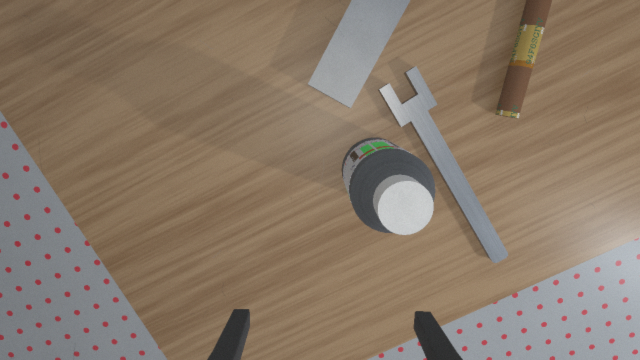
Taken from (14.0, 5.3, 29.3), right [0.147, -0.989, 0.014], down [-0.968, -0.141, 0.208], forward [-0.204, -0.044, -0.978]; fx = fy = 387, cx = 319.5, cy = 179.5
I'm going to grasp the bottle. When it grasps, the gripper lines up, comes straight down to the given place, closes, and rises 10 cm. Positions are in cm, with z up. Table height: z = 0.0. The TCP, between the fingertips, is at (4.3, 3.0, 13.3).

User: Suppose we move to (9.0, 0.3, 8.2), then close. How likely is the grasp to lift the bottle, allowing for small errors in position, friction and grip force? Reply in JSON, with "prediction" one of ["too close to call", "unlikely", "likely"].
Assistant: {"prediction": "likely"}
